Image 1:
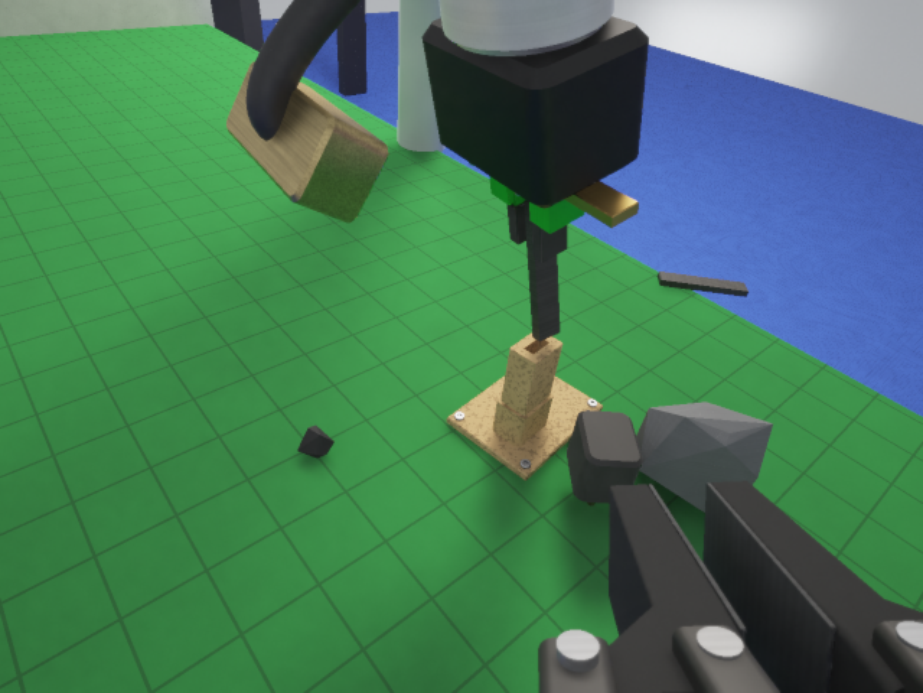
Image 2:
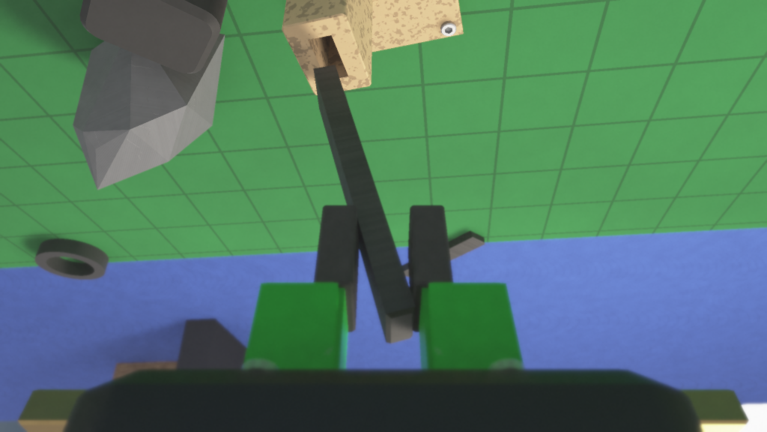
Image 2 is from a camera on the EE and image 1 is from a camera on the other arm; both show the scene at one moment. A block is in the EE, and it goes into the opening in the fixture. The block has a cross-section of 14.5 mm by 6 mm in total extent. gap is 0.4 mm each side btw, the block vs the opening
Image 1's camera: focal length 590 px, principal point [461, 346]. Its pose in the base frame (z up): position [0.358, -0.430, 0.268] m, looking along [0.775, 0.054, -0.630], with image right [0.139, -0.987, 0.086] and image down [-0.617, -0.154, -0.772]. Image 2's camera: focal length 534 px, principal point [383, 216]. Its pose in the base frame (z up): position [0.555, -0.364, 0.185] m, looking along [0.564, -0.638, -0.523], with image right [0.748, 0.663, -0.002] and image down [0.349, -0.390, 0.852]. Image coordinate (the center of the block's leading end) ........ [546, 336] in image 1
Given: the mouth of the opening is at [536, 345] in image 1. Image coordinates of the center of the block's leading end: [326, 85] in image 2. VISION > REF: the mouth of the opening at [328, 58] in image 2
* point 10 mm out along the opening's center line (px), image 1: [539, 331]
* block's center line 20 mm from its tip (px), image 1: [544, 302]
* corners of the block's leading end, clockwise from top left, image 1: [534, 339], [552, 331], [558, 333], [540, 341]
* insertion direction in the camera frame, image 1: [-0.09, 0.77, 0.63]
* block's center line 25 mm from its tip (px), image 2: [345, 148]
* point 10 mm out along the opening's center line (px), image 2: [326, 84]
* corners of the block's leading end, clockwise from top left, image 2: [316, 68], [331, 65], [335, 100], [321, 103]
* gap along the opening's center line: 5 mm
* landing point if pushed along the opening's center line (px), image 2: [327, 72]
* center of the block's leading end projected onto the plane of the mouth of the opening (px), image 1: [544, 343]
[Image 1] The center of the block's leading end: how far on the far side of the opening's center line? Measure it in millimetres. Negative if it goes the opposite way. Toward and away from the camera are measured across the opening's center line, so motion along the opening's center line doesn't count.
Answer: 3
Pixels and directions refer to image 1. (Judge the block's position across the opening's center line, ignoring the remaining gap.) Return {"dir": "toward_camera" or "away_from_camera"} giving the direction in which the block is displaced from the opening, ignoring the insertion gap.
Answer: {"dir": "away_from_camera"}
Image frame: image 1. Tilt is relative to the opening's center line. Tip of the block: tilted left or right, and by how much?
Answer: Right by 14°
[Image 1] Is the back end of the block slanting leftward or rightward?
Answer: It slants leftward.
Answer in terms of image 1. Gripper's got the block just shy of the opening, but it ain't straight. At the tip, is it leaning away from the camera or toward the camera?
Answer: Toward
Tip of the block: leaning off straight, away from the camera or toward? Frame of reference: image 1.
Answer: Toward
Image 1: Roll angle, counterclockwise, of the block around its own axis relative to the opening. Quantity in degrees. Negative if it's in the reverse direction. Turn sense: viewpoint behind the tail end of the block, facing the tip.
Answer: -14
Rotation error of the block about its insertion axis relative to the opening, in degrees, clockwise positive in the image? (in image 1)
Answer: +14
